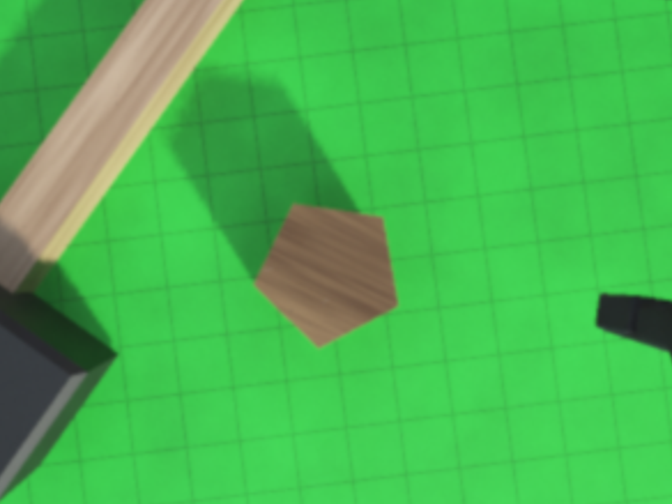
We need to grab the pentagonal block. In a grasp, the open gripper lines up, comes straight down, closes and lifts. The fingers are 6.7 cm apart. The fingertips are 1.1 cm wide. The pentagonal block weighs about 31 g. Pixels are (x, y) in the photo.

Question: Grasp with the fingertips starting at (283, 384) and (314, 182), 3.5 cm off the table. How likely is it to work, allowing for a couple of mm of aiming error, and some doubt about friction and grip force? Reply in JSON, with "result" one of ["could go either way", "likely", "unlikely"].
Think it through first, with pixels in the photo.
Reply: Way in: clear.
Between the pads: nothing. They close 0.2 cm short of it.
Answer: {"result": "unlikely"}
